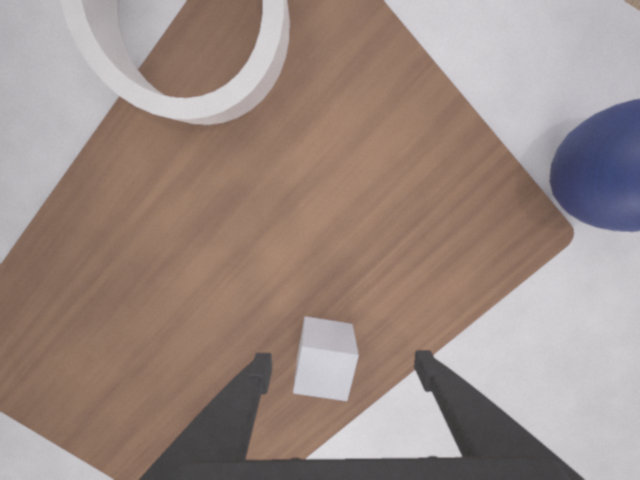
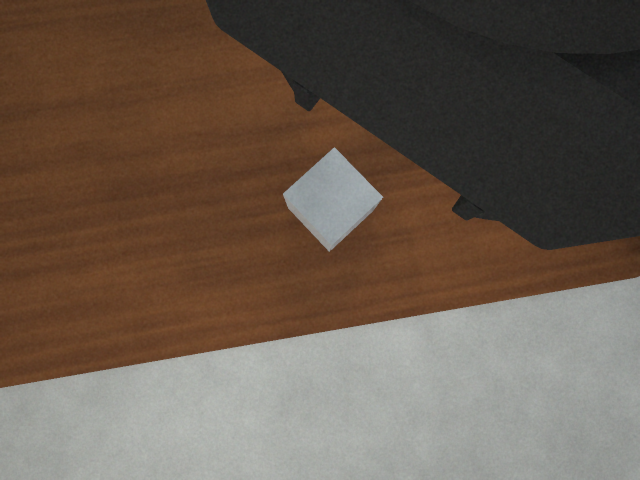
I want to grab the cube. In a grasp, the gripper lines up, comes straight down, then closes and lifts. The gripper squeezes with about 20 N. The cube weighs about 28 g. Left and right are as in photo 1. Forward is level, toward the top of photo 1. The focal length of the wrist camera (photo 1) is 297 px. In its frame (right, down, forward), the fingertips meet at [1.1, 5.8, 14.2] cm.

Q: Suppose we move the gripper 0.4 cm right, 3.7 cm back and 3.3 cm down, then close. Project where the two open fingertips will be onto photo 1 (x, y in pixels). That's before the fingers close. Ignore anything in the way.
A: [289, 375] and [398, 374]

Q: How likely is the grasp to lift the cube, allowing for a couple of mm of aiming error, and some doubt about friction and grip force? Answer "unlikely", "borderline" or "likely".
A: likely

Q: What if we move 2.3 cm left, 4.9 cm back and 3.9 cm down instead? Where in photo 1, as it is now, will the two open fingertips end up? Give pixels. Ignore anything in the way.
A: [249, 385] and [353, 383]

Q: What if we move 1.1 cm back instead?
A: [273, 379] and [412, 377]

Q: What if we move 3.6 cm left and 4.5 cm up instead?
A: [143, 449] and [346, 446]

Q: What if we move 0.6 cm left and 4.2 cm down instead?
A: [272, 316] and [382, 314]

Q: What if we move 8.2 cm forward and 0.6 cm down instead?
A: [266, 186] and [426, 184]

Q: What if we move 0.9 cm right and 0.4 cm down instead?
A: [292, 355] and [430, 353]

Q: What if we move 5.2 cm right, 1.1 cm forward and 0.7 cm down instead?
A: [379, 332] and [517, 330]
